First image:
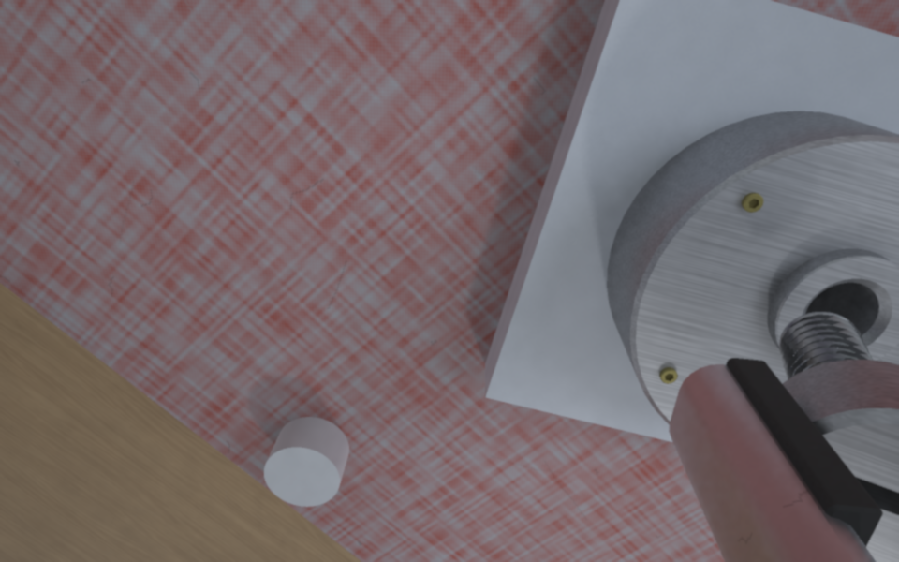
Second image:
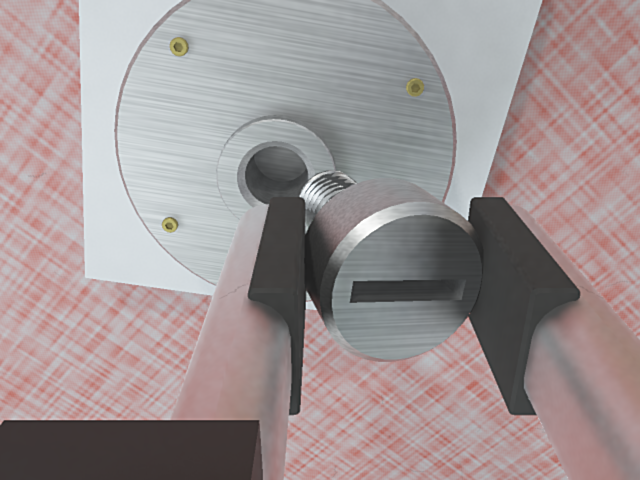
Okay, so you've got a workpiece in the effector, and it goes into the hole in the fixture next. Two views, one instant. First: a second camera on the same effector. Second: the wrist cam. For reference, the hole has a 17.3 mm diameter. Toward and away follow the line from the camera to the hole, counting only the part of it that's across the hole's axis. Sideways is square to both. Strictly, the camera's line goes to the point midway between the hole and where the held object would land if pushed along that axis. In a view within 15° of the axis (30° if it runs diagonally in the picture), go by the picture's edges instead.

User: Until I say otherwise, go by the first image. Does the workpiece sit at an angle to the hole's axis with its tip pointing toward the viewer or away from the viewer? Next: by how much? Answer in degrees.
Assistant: away, 12 degrees
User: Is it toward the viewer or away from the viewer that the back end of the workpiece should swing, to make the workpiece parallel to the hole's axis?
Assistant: away
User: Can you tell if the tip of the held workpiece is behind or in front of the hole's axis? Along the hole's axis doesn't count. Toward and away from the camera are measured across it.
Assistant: in front
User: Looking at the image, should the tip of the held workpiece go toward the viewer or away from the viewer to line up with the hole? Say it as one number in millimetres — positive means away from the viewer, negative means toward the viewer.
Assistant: 12
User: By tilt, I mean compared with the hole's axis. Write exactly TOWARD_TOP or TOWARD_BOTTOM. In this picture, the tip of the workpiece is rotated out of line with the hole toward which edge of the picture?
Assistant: TOWARD_TOP
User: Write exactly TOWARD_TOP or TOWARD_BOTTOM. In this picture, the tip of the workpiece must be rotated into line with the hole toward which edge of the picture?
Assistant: TOWARD_BOTTOM
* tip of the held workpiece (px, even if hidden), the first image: (818, 341)
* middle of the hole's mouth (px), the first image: (845, 318)
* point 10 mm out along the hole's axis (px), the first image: (869, 339)
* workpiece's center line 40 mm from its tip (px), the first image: (865, 462)
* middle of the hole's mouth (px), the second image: (276, 179)
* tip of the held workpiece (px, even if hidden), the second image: (328, 200)
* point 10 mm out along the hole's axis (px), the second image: (273, 192)
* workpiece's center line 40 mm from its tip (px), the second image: (391, 270)
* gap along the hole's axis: 14 mm
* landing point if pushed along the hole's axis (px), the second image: (328, 180)
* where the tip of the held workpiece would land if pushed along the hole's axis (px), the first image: (788, 311)
